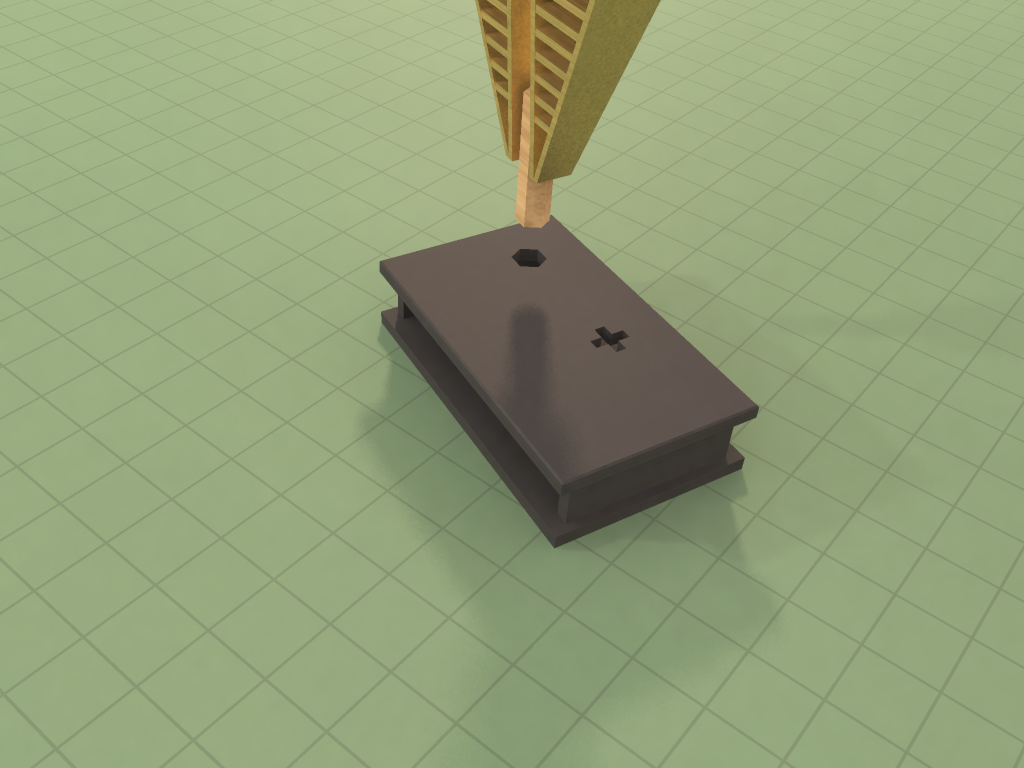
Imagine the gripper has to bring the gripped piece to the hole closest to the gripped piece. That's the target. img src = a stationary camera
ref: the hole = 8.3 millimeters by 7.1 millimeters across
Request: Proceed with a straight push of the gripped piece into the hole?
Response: Yes. It's lined up and straight, so slide it straight in.
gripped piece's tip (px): (532, 219)
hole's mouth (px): (529, 257)
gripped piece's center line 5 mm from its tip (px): (533, 199)
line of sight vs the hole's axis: 55.8°
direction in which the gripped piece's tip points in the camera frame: [-0.05, 0.75, 0.66]
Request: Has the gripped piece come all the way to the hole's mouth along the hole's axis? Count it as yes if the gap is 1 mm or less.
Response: no
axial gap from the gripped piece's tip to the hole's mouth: 10.4 mm
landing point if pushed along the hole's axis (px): (529, 257)
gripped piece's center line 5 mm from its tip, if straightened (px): (533, 199)
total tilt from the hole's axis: 0.1°
